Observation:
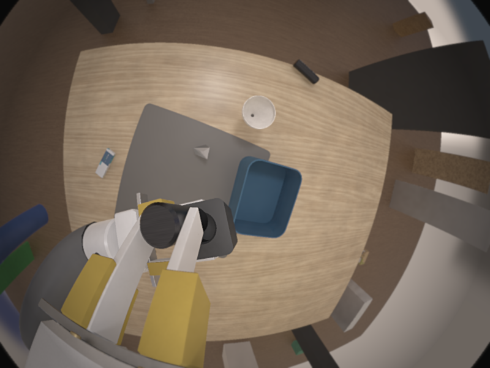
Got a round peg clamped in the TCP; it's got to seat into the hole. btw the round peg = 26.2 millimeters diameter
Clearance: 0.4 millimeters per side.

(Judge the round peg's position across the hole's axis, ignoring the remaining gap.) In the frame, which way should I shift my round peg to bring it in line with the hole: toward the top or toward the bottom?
bottom
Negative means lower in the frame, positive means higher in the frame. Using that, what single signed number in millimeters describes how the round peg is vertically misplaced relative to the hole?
+6.3 mm
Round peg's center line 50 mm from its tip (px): (173, 223)
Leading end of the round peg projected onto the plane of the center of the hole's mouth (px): (195, 221)
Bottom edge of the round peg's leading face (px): (195, 233)
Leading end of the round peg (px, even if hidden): (194, 221)
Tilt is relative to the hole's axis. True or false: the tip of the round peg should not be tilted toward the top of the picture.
True
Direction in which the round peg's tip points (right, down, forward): [0.02, 0.16, 0.99]
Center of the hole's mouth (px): (200, 228)
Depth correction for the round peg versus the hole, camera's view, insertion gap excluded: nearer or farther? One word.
nearer
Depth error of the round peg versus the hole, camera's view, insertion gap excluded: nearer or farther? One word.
farther
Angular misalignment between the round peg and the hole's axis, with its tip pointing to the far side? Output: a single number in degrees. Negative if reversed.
0
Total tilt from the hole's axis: 4°
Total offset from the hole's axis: 8.1 mm
